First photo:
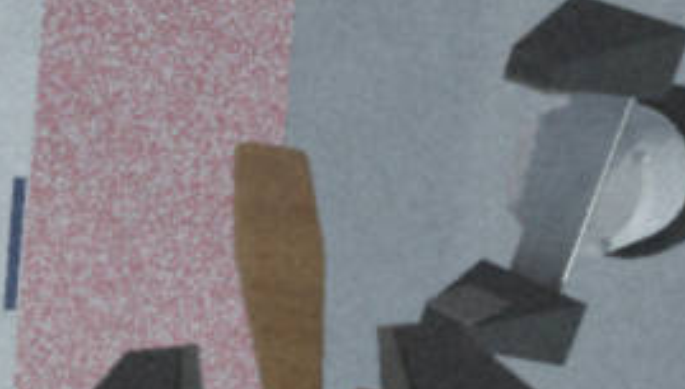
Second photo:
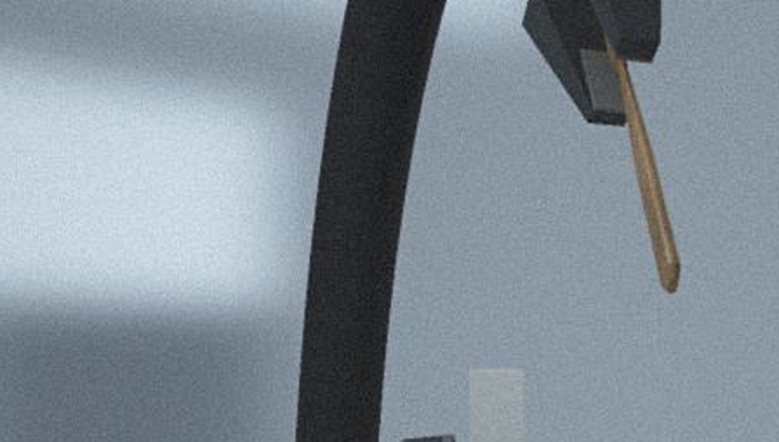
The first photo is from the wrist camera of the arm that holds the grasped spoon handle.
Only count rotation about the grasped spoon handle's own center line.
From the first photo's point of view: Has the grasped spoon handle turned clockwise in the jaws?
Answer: yes

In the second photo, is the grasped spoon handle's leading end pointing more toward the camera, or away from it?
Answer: toward

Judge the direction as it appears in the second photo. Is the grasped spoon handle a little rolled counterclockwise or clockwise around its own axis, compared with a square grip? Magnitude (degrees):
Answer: 14 degrees counterclockwise

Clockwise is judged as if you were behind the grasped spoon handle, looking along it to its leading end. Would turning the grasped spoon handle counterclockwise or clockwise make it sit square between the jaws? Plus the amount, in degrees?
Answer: 14 degrees counterclockwise

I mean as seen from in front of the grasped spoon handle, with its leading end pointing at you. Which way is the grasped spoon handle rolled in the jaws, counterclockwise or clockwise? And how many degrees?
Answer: 14 degrees counterclockwise
